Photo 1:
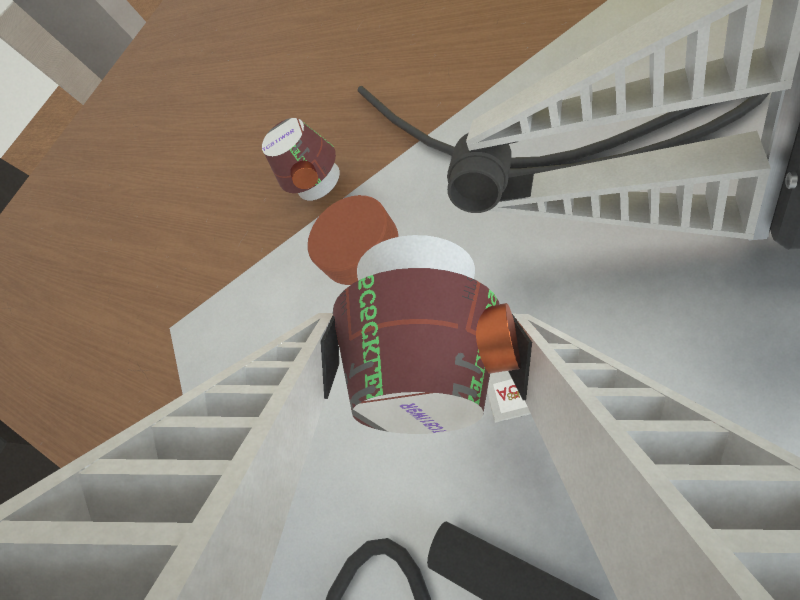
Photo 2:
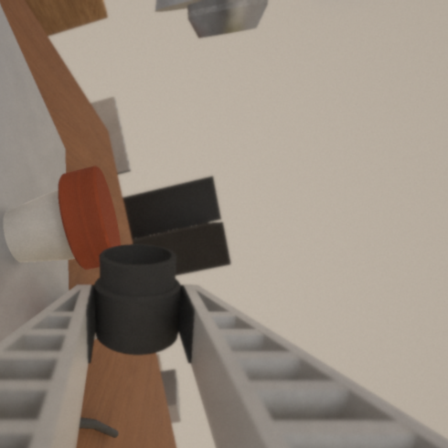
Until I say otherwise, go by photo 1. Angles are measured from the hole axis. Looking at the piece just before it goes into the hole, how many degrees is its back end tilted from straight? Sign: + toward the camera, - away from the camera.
-2.2°
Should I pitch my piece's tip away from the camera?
Yes.
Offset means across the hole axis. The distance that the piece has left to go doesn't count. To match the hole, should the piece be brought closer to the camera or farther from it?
Farther
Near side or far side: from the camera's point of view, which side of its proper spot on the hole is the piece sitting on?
Near side
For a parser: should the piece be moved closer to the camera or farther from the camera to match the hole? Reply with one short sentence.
It should be moved farther from the camera.
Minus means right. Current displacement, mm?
12.9 mm
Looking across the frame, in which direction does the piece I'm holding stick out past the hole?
To the left.
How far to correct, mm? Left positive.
-12.9 mm
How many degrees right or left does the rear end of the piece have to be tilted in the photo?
13.5° left.
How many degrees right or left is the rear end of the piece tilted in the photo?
13.5° right.
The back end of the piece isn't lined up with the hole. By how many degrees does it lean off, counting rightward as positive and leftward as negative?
+13.5°
